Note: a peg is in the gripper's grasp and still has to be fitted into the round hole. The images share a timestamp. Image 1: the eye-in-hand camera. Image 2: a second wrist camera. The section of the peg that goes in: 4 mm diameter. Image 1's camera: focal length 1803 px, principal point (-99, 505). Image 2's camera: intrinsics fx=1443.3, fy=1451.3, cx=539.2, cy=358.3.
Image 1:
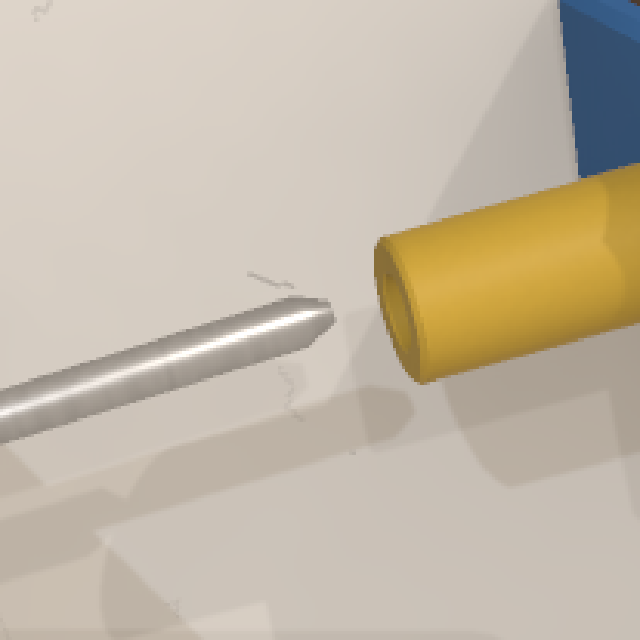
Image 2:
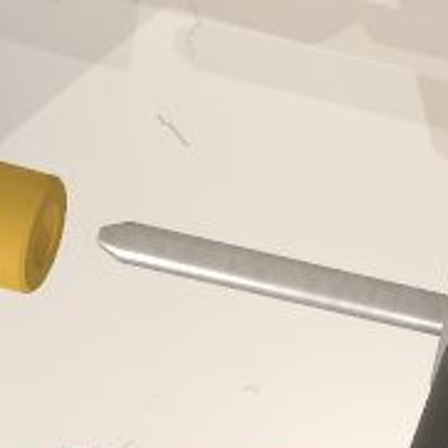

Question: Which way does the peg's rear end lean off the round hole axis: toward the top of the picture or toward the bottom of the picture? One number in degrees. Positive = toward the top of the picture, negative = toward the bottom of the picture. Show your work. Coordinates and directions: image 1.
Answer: Tip at (331, 311)
20 mm back along its center line: (74, 393)
If it were straight, that would be at (71, 385)
The difference has a component of 8.5 px toward the bottom of the picture
At about 13.19 px/mm, that's 8.5 / 13.19 = 0.6 mm
Its rear end leans asin(0.6 / 20) = 2° that way, so its tip points toward the top of the picture
=> -2
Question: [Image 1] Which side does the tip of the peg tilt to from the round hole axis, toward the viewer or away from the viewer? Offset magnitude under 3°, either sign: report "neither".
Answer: neither
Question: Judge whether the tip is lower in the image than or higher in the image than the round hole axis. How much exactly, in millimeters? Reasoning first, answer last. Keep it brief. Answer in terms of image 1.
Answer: Tip at (331, 311), round hole at (396, 312)
Gap along the axis ≈ 4.0 mm
Pushed straight in, it lands at (384, 296)
Its miss has a component of 18.3 px toward the top of the picture
Scale that way ≈ 13.54 px/mm
Offset = 18.3 / 13.54 = 1.4 mm
=> higher, 1.4 mm
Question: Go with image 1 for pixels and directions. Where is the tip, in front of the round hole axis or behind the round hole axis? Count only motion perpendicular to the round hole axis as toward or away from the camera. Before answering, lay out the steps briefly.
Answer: Image 1: tip at (331, 311), round hole at (396, 312)
Image 2: tip at (100, 235), round hole at (46, 236)
Let g be the gap along the axis, d the offset away from image 1's camera, and s the offset downward in image 1
s ≈ -1.3 mm
In image 1 it looks 4.5 mm out along the axis: 0.98 g + 0.2 d = 4.5
In image 2 it looks -1.3 mm across the axis (down is positive): -0.78 d - 0.62 s = -1.3
Solving: g = 4.0 mm, d = 2.7 mm
=> behind
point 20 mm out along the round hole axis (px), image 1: (130, 387)
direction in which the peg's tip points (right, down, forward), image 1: [0.95, -0.30, -0.10]
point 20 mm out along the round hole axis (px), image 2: (258, 292)
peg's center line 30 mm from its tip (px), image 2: (411, 308)
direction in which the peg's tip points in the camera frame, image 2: [-0.97, -0.22, -0.06]
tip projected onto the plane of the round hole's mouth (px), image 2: (57, 224)
